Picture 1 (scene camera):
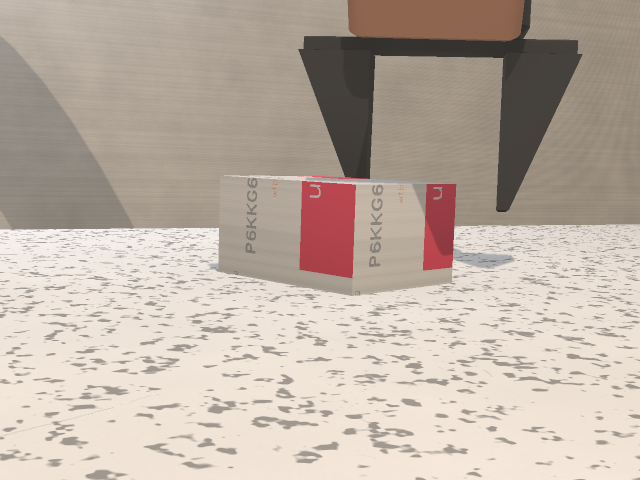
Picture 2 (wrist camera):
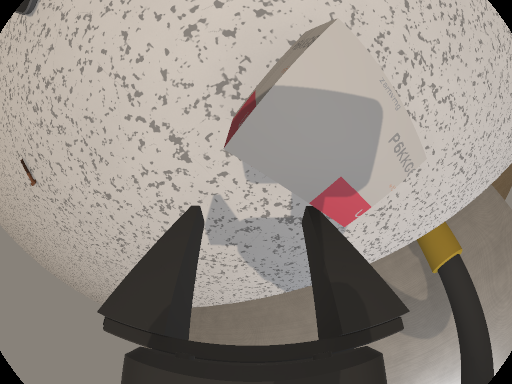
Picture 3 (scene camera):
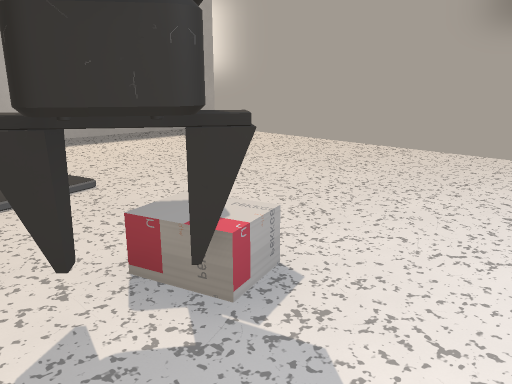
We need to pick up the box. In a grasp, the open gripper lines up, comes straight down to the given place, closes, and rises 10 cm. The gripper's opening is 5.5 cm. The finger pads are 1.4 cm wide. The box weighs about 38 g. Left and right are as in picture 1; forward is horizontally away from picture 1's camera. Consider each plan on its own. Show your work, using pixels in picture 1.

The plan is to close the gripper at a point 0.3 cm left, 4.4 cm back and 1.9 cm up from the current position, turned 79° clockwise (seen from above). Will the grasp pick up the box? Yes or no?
Open fingertips: (428, 163) and (454, 165)
Their height above the table: 4.5 cm
Way in: clear.
Between the pads: nothing. They close 0.7 cm short of it.
Answer: No

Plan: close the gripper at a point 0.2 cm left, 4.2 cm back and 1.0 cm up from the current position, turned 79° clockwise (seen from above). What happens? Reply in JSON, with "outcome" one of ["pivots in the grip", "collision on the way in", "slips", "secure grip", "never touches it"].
Open fingertips: (427, 185) and (453, 192)
Their height above the table: 3.6 cm
Way in: clear.
The fingers overlap it by 0.2 cm from their tips.
They meet a corner or a slope.
That's too steep for friction to hold.
Answer: {"outcome": "slips"}
